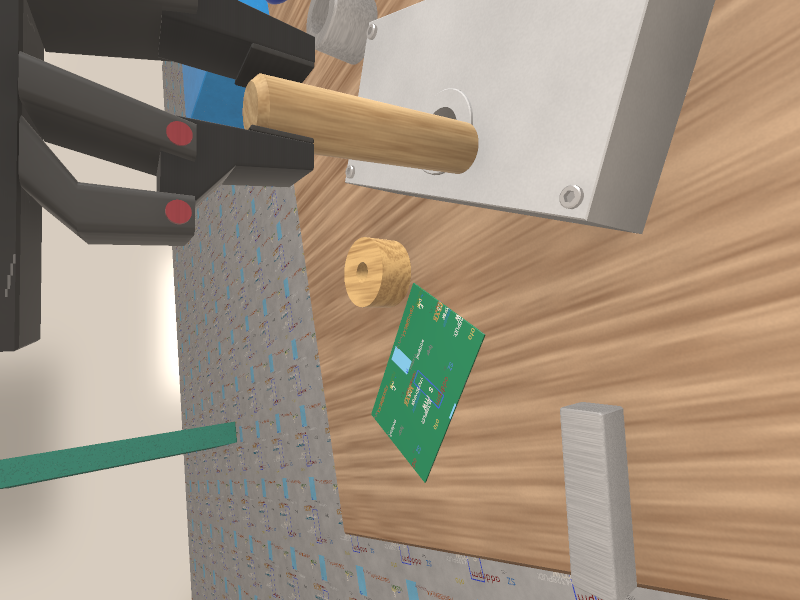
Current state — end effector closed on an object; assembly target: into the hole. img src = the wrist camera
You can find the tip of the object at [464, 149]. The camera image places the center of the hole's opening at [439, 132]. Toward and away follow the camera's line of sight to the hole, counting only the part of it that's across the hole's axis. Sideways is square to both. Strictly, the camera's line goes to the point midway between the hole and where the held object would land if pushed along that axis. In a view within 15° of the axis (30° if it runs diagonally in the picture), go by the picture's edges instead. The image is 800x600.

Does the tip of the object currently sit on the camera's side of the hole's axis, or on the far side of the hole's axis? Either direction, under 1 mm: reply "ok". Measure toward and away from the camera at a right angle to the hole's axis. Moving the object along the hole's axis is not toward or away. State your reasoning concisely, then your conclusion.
Tip at [464, 149], hole at [439, 132]
Gap along the axis ≈ 1.7 mm
Pushed straight in, it lands at [468, 150]
Its miss has a component of 33.1 px towards the camera
Scale that way ≈ 1.87 px/mm
Offset = 33.1 / 1.87 = 17.7 mm
Answer: camera's side
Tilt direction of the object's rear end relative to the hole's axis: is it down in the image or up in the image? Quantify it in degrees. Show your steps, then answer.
Tip at [464, 149]
50 mm back along its center line: [330, 124]
If it were straight, that would be at [333, 105]
The difference has a component of 18.7 px down in the image
At about 4.01 px/mm, that's 18.7 / 4.01 = 4.7 mm
Its rear end leans asin(4.7 / 50) = 5° that way, so its tip points up in the image
Answer: down, 5°
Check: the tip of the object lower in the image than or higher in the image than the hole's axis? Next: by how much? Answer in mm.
lower, 2.7 mm
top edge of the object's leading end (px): [470, 130]
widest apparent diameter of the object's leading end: 39 px
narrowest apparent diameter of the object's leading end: 25 px
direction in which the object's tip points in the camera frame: [0.81, -0.07, 0.58]
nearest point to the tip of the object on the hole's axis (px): [436, 130]
